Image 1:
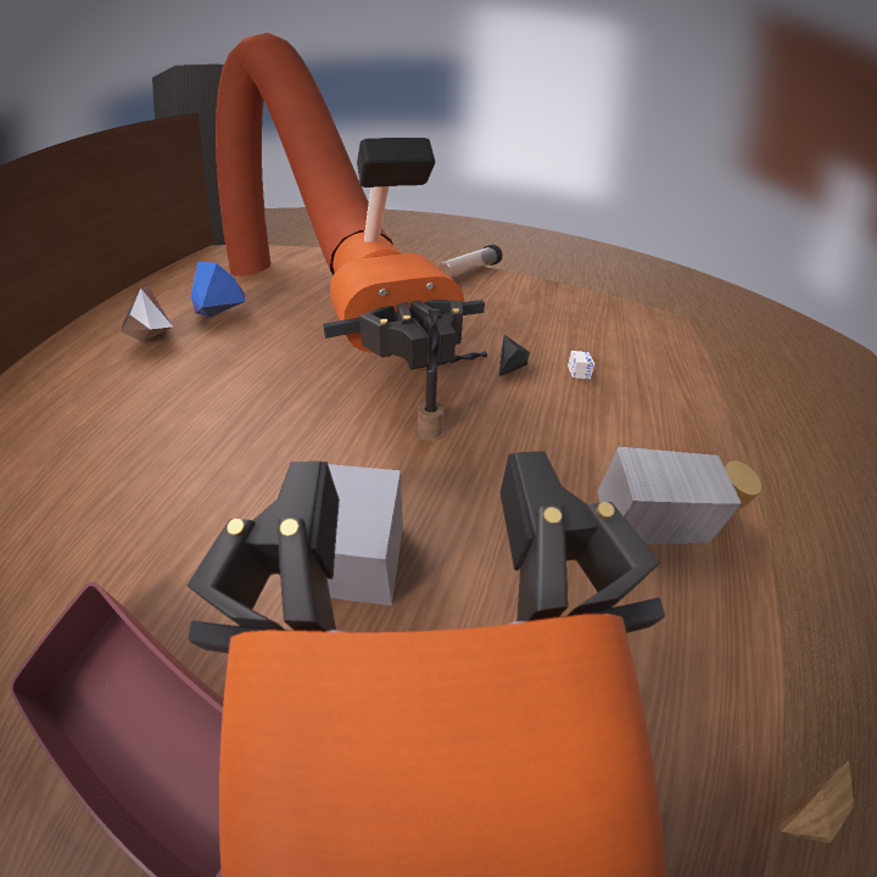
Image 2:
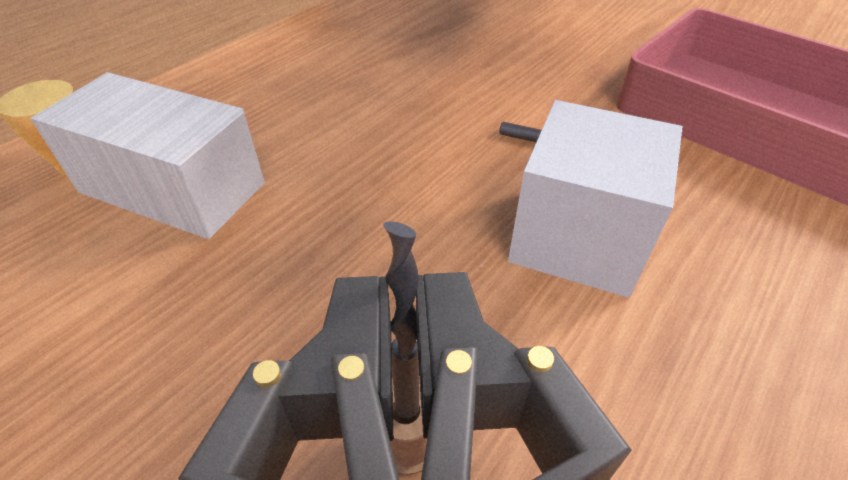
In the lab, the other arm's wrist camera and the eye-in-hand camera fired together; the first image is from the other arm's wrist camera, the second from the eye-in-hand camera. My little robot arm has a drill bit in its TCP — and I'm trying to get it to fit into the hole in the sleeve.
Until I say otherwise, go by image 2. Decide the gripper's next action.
Shift the drill bit 0.6 mm nearer to the camera. Then push it straight in.
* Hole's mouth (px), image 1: (430, 408)
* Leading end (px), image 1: (430, 409)
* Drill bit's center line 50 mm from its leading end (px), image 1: (432, 346)
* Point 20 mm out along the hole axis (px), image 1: (431, 385)
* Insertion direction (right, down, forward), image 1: [-0.04, 0.74, 0.67]
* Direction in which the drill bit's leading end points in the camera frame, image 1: [-0.03, 0.74, 0.67]
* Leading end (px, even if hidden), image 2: (407, 407)
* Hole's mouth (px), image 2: (405, 410)
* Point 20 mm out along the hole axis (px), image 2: (403, 376)
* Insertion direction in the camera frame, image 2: [0.00, 0.68, 0.73]
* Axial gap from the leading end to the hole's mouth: 0.2 mm
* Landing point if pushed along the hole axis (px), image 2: (407, 407)
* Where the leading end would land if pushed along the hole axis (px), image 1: (430, 409)

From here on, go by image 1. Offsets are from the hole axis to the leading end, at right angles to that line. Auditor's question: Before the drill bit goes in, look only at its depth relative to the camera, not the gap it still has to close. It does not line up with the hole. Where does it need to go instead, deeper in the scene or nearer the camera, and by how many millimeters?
Deeper in the scene, 0.8 mm

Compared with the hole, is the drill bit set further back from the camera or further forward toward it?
Further forward
